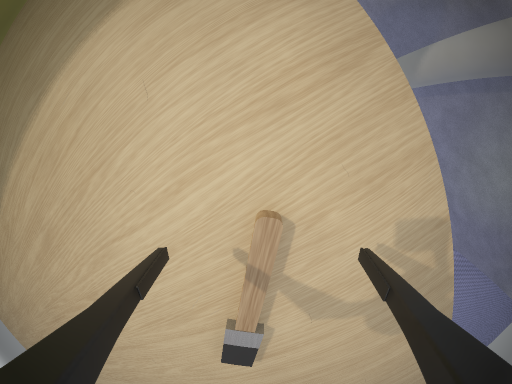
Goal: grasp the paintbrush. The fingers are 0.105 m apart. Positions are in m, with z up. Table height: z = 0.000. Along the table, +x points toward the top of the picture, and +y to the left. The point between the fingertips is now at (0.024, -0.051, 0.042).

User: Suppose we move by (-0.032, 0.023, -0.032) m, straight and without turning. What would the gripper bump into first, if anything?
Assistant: Nothing

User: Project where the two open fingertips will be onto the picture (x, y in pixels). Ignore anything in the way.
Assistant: (163, 263) and (304, 268)

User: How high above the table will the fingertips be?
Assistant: 0.010 m

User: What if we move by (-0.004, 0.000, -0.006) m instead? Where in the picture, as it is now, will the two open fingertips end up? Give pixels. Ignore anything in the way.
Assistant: (173, 253) and (354, 254)
